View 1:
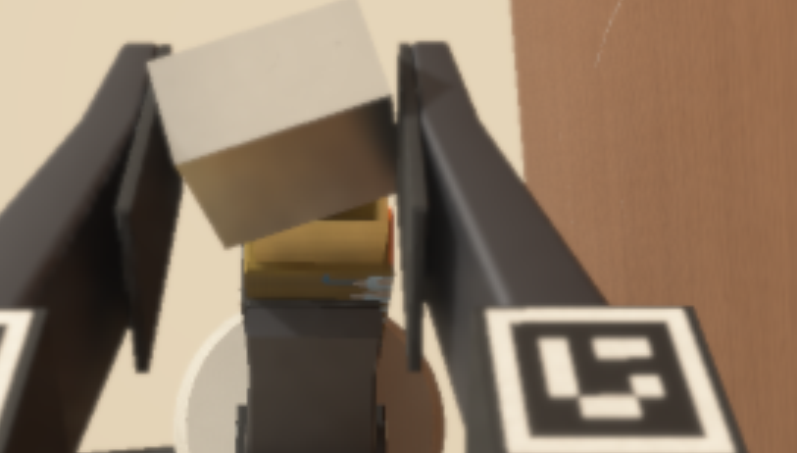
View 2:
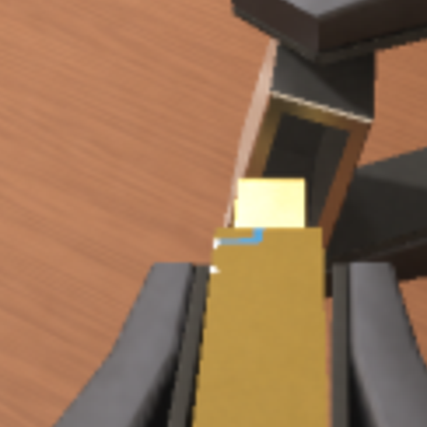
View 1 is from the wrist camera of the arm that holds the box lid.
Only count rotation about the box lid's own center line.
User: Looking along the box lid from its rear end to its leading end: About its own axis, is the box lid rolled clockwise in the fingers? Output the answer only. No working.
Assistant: No
